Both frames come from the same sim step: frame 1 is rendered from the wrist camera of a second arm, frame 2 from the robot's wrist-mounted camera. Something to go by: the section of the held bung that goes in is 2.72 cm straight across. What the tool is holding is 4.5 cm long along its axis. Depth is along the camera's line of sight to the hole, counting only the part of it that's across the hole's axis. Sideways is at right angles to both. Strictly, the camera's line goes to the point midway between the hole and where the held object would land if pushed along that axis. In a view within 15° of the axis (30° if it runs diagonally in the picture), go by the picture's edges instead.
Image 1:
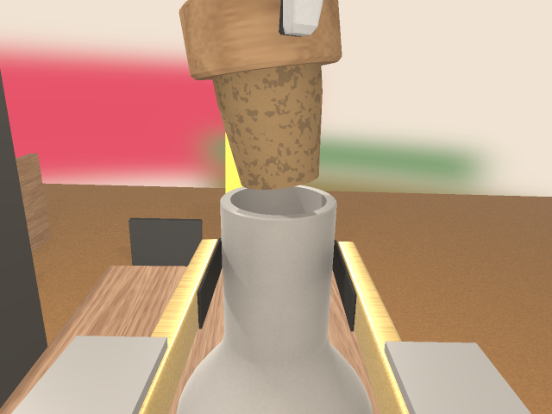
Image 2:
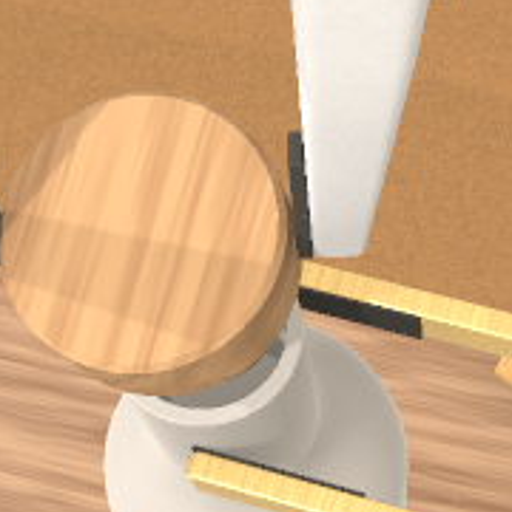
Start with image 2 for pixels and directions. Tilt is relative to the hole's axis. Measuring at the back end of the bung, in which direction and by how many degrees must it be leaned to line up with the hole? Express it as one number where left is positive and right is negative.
-6°

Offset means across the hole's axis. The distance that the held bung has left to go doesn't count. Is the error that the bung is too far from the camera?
No

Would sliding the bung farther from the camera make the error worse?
No

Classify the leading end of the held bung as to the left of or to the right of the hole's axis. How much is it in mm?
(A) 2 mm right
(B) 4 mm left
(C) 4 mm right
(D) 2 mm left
A

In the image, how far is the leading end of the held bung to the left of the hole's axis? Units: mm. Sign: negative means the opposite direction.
-2

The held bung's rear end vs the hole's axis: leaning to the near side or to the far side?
near side

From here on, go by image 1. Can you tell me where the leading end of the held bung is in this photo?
[279, 178]

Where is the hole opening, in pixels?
[278, 198]

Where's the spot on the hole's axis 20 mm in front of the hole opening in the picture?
[279, 127]

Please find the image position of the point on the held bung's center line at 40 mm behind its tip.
[260, 21]

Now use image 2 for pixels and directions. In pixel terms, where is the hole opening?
[204, 331]

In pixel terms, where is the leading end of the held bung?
[211, 318]

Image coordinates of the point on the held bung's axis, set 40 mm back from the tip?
[147, 239]

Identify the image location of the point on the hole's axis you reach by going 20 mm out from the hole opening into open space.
[185, 282]

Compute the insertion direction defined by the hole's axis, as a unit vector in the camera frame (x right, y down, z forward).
[0.03, 0.28, 0.96]

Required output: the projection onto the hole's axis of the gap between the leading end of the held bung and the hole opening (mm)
6 mm

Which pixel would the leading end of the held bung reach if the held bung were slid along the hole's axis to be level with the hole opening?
[216, 333]

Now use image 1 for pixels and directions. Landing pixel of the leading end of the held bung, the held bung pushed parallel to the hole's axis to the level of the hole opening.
[279, 200]
